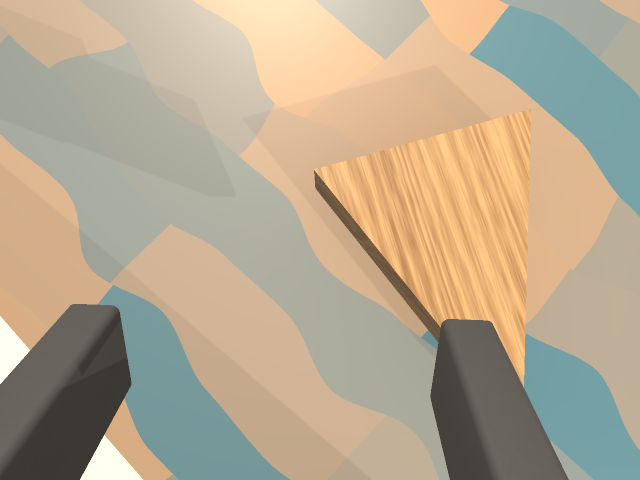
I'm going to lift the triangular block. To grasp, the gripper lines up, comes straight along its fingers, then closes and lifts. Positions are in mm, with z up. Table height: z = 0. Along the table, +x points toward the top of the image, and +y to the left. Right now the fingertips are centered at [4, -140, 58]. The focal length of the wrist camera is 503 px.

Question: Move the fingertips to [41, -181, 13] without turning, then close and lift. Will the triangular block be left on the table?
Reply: No

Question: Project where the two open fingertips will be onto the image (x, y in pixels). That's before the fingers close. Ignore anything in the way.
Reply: [312, 227] and [525, 235]

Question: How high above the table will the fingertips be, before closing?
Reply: 13 mm
